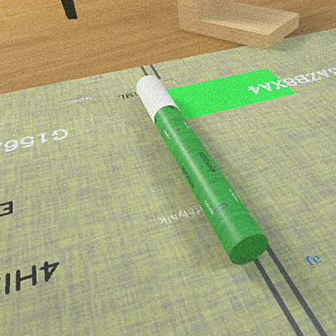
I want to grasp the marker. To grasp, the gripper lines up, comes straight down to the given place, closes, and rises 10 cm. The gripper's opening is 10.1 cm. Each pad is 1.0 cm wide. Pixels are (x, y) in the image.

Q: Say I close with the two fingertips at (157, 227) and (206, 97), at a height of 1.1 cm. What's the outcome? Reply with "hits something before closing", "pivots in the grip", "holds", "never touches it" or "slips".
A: slips
